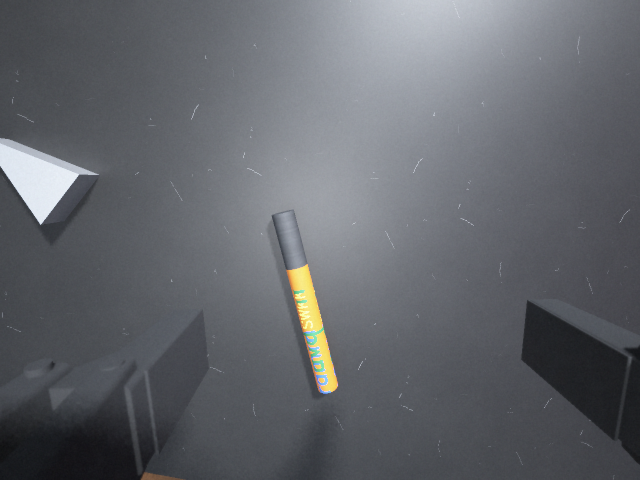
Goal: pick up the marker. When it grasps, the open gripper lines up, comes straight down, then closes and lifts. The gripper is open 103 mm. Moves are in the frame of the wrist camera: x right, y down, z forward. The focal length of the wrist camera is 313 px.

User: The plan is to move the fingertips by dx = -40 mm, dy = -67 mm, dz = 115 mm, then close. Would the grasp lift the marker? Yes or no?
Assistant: No

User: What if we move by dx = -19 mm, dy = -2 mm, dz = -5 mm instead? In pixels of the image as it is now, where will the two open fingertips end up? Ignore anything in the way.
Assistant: (138, 338) and (473, 329)

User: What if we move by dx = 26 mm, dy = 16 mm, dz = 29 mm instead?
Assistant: (292, 354) and (539, 347)

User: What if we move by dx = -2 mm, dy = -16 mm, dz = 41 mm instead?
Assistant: (235, 274) and (460, 268)

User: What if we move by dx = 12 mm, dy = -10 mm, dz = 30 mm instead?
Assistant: (260, 292) and (506, 285)
